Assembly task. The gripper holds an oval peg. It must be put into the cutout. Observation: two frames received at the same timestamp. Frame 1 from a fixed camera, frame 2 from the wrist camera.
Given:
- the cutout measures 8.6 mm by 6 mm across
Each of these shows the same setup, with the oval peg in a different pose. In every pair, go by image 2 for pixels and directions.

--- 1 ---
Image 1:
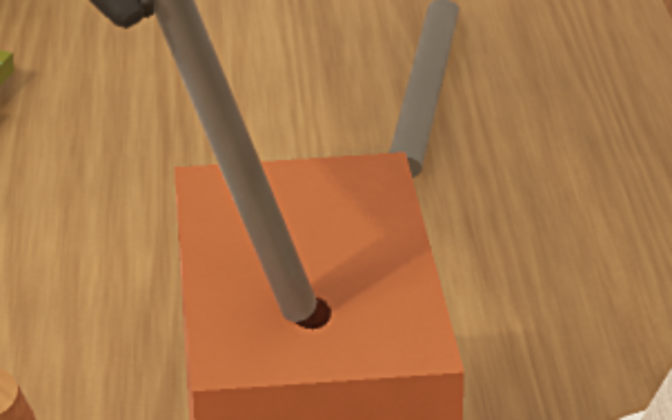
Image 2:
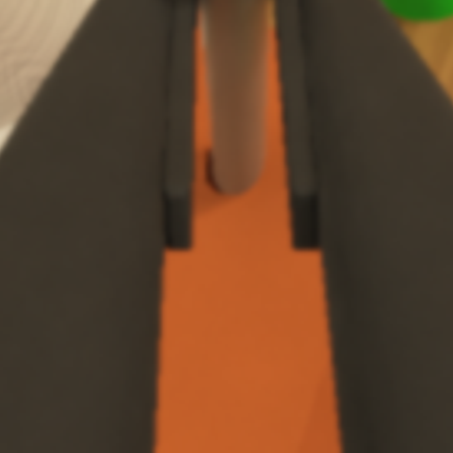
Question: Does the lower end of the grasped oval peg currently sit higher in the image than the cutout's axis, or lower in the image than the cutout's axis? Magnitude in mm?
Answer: 1.1 mm lower
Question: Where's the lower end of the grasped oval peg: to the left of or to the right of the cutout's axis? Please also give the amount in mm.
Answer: 1.5 mm right
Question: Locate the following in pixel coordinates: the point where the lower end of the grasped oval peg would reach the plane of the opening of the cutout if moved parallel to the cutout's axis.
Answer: [242, 165]

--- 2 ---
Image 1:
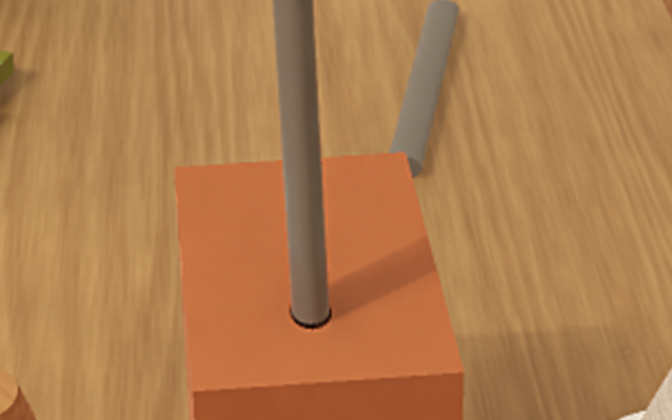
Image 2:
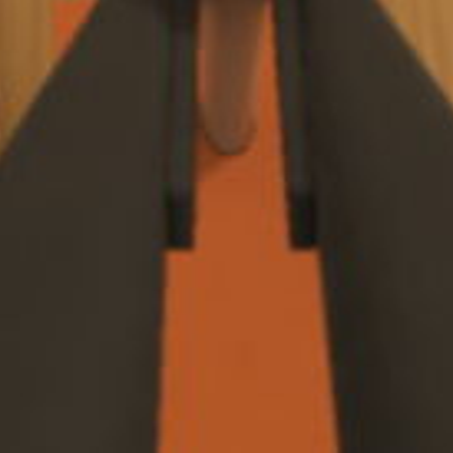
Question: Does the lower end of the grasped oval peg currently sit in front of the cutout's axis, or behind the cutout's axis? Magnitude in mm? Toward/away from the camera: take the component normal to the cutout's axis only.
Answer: 0.0 mm
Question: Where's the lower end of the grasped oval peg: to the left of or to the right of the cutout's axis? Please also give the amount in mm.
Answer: 0.0 mm
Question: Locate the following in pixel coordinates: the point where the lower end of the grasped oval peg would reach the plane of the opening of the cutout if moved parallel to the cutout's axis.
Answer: [228, 120]
